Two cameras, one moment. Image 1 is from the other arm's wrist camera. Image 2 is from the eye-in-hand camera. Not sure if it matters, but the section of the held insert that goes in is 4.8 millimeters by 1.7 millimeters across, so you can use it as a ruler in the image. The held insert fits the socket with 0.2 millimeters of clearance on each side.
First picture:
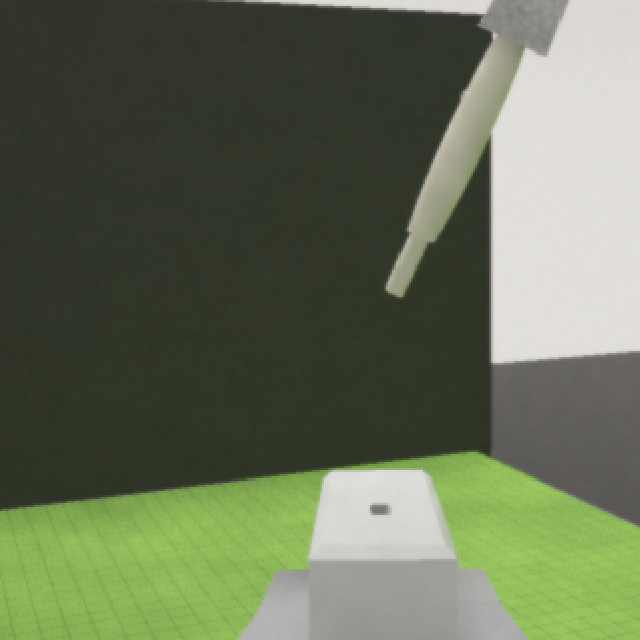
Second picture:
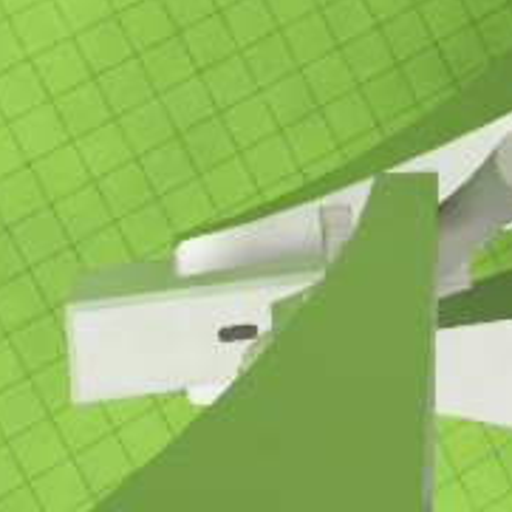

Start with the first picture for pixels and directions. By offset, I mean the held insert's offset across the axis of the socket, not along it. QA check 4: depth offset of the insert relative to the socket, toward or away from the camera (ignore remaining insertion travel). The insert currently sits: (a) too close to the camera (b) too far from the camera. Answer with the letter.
a
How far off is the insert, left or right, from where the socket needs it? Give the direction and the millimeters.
1.4 mm right
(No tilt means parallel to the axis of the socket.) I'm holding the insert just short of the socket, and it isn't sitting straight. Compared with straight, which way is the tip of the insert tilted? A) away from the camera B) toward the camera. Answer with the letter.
A
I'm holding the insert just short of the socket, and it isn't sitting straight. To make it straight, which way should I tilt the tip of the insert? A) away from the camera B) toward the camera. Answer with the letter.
B
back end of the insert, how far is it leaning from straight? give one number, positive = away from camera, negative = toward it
-14.1°
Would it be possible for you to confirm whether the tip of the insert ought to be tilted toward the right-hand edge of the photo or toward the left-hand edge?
It ought to be tilted toward the right-hand edge.
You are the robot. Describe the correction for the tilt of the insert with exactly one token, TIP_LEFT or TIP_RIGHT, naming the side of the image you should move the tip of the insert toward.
TIP_RIGHT
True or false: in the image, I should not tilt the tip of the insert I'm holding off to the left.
True
